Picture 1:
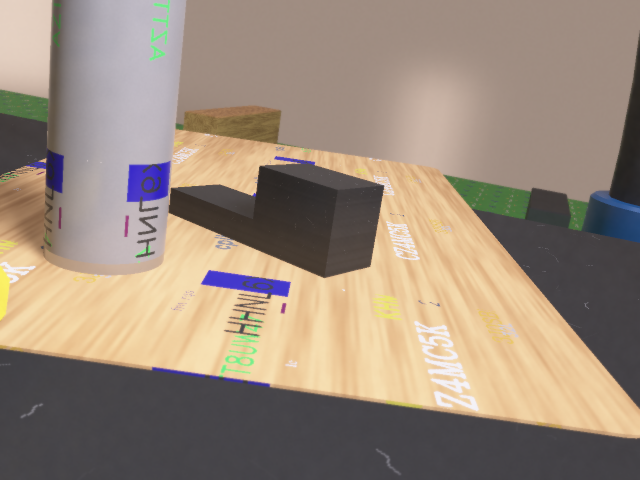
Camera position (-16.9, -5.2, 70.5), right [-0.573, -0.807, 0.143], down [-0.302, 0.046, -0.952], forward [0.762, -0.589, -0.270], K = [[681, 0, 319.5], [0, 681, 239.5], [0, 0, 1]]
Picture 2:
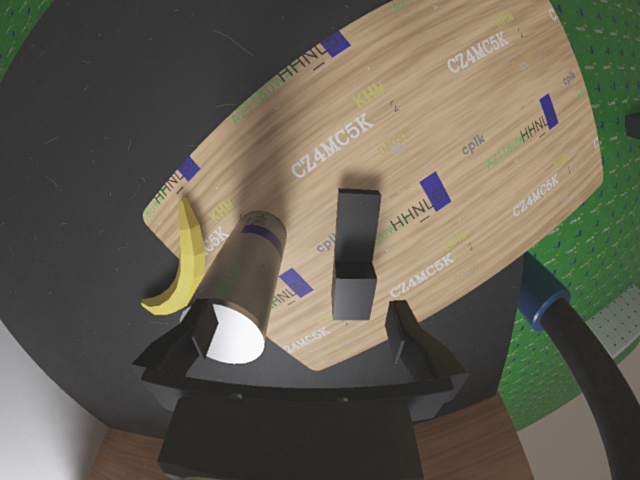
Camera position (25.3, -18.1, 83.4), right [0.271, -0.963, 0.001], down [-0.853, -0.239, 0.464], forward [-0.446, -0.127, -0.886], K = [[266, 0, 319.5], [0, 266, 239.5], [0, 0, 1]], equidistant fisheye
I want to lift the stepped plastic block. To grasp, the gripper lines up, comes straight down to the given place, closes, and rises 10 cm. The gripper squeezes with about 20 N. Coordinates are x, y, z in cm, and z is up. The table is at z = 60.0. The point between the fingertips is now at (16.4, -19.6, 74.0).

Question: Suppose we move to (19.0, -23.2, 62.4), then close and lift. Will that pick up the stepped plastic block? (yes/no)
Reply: no

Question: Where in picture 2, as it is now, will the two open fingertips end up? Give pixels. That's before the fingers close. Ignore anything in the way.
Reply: (306, 202) and (405, 203)

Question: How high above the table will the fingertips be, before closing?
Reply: 2.4 cm

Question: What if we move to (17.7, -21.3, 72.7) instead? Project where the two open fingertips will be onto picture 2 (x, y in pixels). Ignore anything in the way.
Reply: (255, 284) and (419, 282)

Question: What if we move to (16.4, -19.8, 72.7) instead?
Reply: (225, 295) and (384, 296)

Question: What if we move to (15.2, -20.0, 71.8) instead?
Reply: (233, 302) and (377, 303)

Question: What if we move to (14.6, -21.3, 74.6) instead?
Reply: (241, 349) and (402, 348)

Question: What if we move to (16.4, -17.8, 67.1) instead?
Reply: (223, 240) and (342, 239)

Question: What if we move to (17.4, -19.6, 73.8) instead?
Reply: (217, 294) and (394, 295)

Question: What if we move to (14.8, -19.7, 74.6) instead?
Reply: (214, 340) and (377, 343)

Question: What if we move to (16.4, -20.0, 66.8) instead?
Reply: (251, 245) and (370, 244)
